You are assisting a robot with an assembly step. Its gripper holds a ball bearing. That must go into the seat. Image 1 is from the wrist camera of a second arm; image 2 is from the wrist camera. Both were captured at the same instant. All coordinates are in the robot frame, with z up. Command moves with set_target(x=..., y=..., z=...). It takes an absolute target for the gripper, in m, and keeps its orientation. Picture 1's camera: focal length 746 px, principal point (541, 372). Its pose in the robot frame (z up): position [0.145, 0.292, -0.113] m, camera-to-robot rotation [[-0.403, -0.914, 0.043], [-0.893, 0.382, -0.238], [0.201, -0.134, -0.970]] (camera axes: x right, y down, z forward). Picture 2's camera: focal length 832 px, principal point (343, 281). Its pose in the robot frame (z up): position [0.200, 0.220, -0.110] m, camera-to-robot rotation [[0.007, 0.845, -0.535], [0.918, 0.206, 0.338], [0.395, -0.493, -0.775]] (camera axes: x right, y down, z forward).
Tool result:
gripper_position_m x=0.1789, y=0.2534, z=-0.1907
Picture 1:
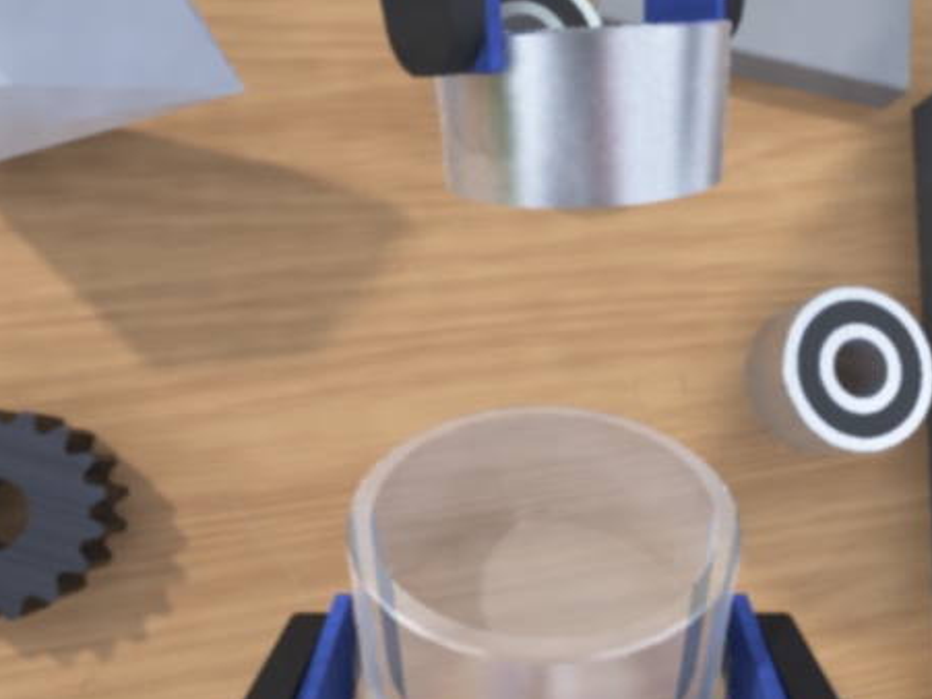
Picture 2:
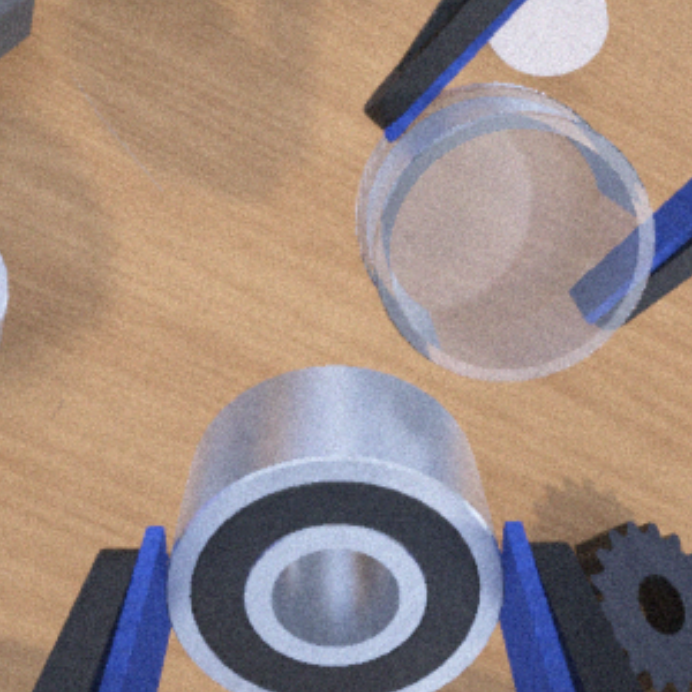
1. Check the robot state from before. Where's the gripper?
x=0.1789, y=0.2534, z=-0.1907
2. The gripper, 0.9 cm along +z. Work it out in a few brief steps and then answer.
Now at x=0.1789, y=0.2534, z=-0.1907
Move by x=0.0000, y=0.0000, z=0.0090
x: 0.1789 + 0.0000 = 0.1789
y: 0.2534 + 0.0000 = 0.2534
z: -0.1907 + 0.0090 = -0.1817
So: set_target(x=0.1789, y=0.2534, z=-0.1817)
